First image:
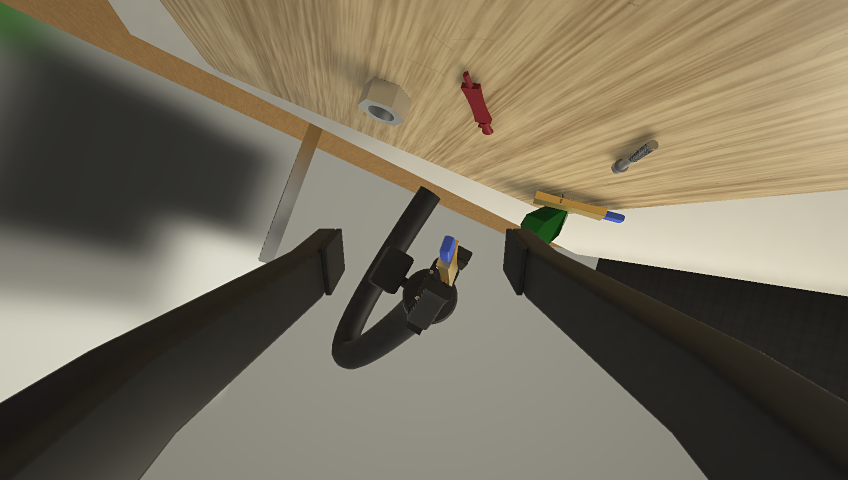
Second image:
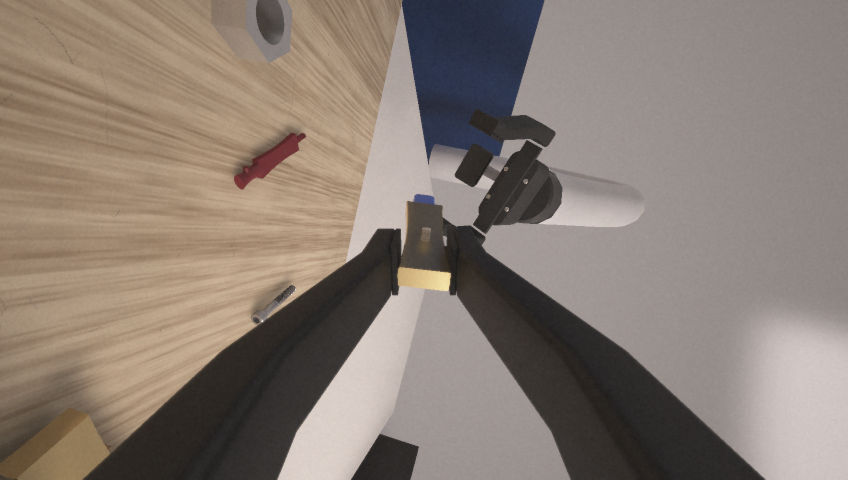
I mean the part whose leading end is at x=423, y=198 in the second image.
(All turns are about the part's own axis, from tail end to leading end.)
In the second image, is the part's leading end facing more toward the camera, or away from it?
away
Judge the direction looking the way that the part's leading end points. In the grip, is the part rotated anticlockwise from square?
no
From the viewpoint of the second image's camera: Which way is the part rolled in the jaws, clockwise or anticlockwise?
clockwise
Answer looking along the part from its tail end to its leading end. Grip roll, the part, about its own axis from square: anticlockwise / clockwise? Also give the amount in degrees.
clockwise, 7.9°
